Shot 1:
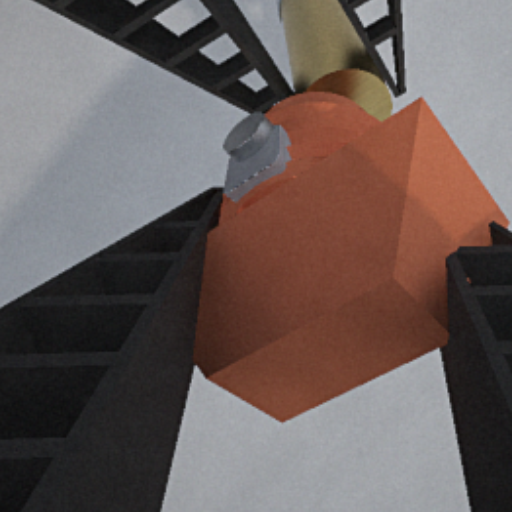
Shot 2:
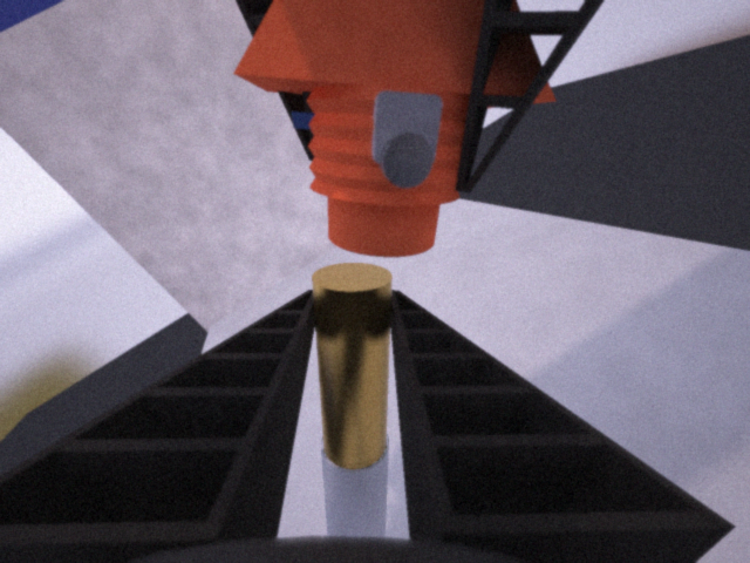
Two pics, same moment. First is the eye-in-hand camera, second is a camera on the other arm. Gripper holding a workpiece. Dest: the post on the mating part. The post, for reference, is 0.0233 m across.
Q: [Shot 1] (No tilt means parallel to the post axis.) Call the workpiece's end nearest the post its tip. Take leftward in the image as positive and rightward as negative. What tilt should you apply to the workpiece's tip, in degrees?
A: 4°

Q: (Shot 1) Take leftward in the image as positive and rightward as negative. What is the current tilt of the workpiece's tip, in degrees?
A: -4°

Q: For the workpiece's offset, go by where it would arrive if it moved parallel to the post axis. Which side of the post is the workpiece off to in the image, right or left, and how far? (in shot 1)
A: Left, 8.7 mm

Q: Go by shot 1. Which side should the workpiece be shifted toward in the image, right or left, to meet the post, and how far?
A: Right, 8.7 mm

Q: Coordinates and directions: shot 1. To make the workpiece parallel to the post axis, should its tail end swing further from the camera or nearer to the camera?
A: Further

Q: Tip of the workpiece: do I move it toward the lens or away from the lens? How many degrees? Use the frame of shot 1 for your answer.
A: Toward the lens, 4°

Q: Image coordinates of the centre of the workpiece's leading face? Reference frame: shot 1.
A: (316, 147)

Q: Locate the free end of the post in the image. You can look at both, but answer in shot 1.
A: (346, 112)

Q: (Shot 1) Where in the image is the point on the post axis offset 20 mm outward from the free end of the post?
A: (360, 161)

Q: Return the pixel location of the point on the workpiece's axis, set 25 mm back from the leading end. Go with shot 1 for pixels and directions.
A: (321, 221)

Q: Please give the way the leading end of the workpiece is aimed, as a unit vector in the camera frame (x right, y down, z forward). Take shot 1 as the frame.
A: [-0.10, -0.59, 0.80]

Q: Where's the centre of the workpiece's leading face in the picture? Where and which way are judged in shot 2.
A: (381, 237)

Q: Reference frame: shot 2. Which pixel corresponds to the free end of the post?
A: (352, 275)

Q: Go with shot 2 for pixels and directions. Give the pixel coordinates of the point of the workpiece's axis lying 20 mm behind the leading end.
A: (386, 157)

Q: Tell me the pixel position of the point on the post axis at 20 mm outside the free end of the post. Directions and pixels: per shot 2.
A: (351, 205)

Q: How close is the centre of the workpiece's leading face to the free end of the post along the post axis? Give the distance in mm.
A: 12.0 mm

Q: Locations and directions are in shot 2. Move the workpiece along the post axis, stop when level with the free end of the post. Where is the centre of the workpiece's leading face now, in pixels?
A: (380, 279)

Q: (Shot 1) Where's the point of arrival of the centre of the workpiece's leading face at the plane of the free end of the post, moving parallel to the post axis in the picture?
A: (311, 119)

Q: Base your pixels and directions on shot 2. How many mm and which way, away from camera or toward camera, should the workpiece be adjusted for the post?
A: 3.2 mm away from the camera.

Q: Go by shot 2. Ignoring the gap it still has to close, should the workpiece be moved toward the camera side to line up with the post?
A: No

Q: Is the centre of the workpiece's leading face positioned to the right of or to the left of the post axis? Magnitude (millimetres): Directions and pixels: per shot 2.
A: Right, 8.1 mm

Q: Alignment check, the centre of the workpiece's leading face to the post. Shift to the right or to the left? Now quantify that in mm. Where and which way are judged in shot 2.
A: Left, 8.1 mm
